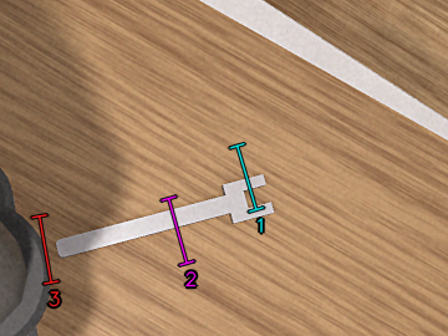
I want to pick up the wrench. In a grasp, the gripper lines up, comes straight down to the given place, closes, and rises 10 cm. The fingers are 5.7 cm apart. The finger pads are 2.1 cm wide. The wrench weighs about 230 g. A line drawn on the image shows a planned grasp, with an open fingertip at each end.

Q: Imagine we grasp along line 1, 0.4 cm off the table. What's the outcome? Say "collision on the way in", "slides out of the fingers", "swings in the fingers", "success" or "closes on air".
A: collision on the way in
